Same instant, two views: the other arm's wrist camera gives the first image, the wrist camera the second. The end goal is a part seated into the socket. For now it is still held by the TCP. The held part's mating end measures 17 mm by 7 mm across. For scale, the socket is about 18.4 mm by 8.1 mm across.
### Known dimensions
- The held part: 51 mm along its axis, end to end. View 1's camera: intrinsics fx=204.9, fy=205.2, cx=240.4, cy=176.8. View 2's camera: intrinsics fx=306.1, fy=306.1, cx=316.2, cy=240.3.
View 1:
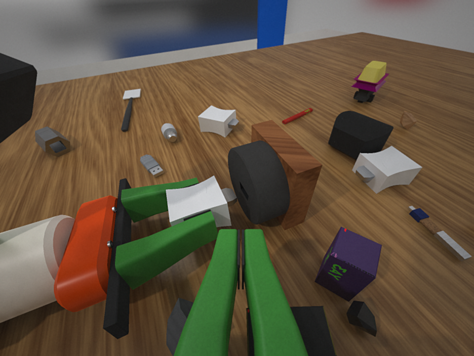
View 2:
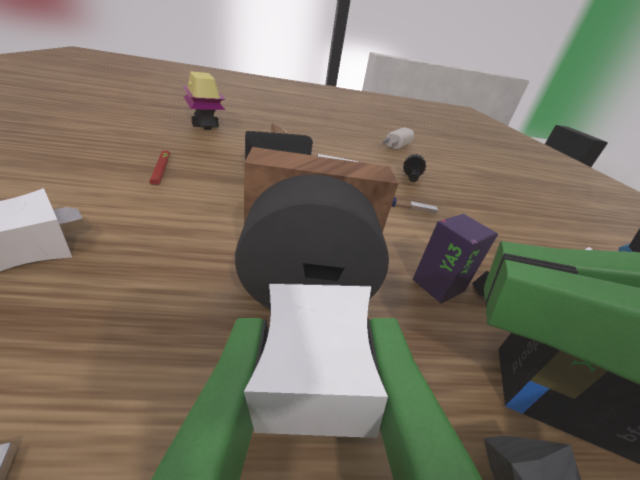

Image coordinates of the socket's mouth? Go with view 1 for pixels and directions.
(244, 191)
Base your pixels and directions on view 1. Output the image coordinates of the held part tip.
(234, 195)
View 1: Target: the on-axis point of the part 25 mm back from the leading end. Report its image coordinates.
(205, 204)
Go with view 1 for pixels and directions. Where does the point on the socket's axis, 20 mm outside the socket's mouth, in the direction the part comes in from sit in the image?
(221, 199)
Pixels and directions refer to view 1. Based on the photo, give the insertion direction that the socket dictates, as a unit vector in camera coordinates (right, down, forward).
[0.92, -0.30, 0.26]
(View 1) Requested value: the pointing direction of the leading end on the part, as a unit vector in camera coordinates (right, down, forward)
[0.93, -0.28, 0.23]
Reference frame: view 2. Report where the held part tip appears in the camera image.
(320, 288)
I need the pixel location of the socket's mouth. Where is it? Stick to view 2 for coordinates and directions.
(322, 272)
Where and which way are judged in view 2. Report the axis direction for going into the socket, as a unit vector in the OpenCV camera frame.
[0.00, -0.58, 0.82]
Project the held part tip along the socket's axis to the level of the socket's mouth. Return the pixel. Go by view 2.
(320, 275)
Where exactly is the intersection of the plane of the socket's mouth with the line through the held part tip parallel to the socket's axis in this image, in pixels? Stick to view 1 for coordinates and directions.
(243, 192)
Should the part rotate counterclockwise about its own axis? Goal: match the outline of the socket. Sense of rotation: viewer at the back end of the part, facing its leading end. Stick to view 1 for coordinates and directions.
No
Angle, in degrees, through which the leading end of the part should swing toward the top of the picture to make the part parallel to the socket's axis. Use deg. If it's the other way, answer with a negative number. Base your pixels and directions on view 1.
1
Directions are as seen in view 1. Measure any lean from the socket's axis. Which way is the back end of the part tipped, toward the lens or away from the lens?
Away from the lens
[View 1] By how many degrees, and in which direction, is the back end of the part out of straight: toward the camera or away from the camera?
2°, away from the camera
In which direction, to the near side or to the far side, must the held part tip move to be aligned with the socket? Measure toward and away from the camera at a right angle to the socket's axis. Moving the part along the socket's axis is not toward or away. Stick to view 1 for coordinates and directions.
Near side
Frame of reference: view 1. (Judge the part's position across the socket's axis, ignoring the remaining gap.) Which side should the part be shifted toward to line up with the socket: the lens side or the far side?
the lens side
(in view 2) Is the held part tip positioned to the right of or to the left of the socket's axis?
Left
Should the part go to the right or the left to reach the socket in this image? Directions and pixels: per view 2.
The right
